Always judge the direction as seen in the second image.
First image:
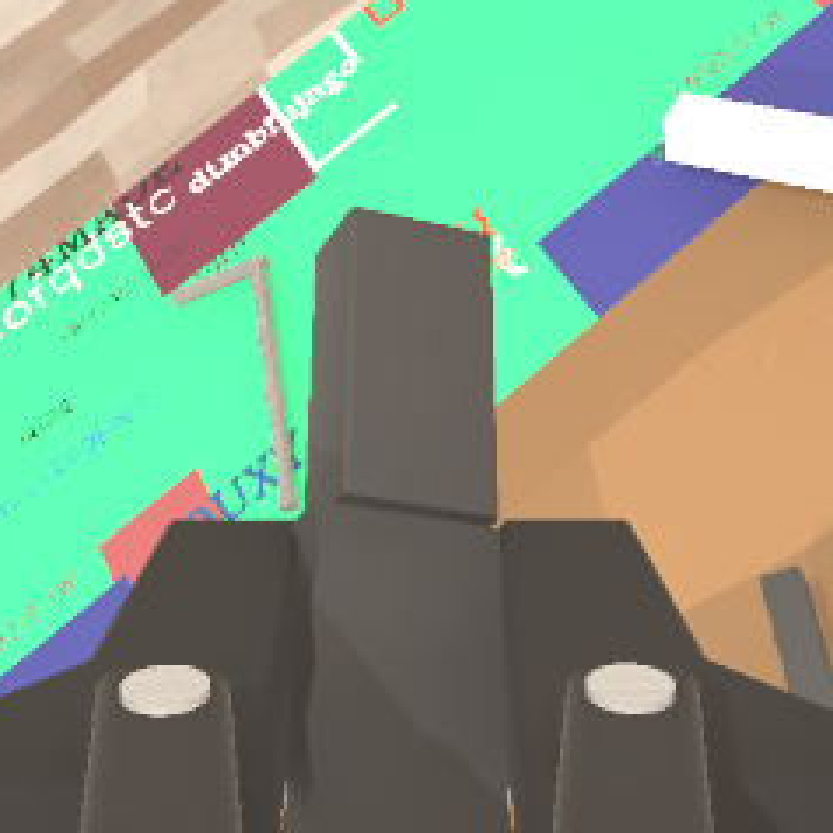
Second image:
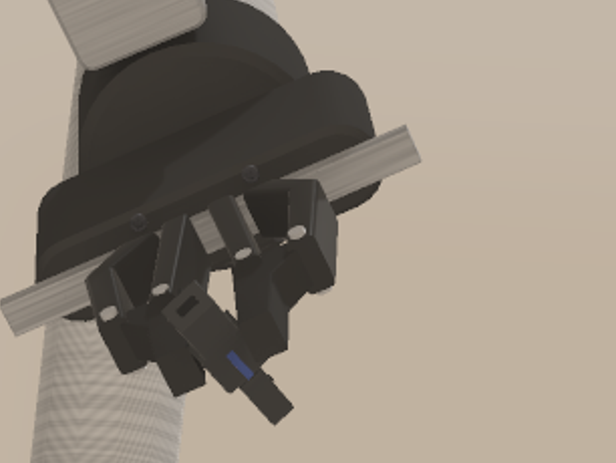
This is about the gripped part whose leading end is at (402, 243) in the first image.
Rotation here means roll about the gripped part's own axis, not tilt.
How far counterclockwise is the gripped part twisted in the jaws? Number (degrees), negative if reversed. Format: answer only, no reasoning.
+22
